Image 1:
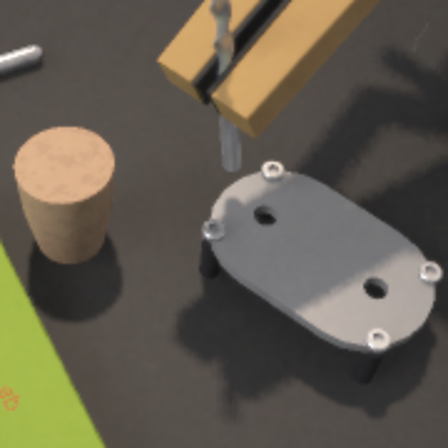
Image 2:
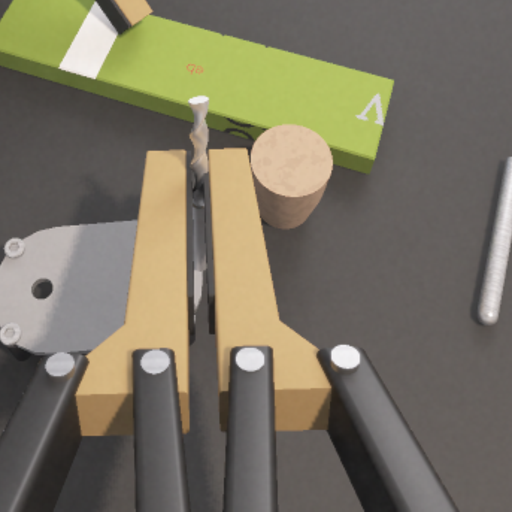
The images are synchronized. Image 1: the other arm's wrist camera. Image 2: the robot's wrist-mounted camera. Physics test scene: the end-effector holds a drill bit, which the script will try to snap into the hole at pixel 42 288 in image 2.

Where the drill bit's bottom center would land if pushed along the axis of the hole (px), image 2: [200, 277]
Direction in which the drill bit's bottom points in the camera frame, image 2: [0.01, 0.71, 0.70]
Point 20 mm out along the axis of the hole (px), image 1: [397, 236]
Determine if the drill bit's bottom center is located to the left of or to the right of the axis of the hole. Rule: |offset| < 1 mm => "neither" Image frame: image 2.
Right
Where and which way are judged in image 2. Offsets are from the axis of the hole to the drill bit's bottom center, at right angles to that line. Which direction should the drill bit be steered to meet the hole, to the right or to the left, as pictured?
It should be steered to the left.
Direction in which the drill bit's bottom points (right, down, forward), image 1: [0.07, 0.34, 0.94]
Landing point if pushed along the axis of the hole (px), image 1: [229, 189]
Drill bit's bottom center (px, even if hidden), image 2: [200, 265]
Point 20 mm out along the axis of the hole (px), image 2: [27, 260]
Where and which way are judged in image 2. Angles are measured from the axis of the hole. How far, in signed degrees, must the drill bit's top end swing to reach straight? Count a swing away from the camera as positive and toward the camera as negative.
-10°
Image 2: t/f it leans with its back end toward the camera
false
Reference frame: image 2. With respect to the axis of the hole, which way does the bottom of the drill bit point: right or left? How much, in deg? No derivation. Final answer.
3 degrees left
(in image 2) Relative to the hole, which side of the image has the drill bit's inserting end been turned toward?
Left
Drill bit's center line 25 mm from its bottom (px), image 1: [227, 100]
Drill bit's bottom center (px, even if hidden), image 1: [232, 165]
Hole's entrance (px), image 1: [376, 288]
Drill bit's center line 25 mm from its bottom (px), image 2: [199, 207]
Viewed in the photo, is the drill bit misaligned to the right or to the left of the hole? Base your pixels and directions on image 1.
Left
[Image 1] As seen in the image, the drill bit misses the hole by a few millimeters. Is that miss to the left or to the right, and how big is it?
To the left, 38 mm
